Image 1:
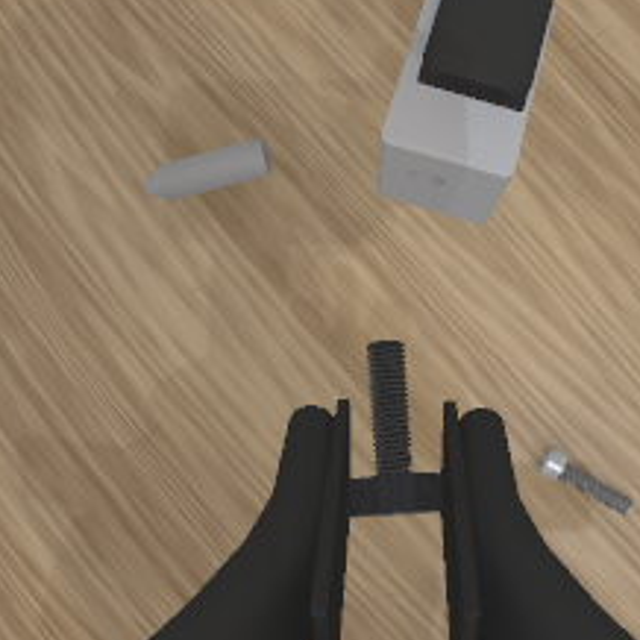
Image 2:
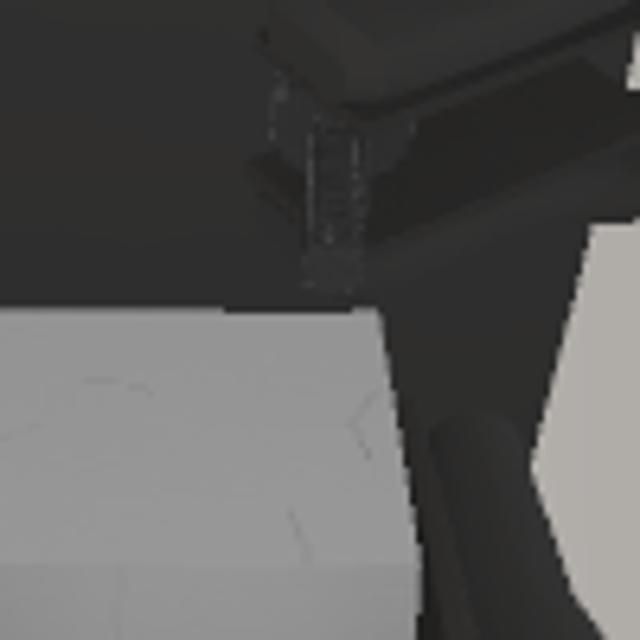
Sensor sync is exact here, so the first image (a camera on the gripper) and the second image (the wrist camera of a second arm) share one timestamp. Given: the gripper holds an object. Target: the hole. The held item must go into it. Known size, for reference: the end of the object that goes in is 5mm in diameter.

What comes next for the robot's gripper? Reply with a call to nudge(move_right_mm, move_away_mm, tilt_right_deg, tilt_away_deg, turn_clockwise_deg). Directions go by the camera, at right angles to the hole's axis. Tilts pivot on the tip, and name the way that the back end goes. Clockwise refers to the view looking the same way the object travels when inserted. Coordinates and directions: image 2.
nudge(-8.3, 0.4, -7, 19, 0)
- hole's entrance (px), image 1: x=426, y=178
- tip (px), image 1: x=385, y=344
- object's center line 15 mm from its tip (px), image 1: x=393, y=461
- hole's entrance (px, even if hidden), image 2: x=222, y=462
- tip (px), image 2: x=330, y=273
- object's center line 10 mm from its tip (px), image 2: x=337, y=186
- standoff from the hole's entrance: 26.1 mm
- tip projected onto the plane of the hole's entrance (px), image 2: x=352, y=448
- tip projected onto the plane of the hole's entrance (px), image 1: x=438, y=159
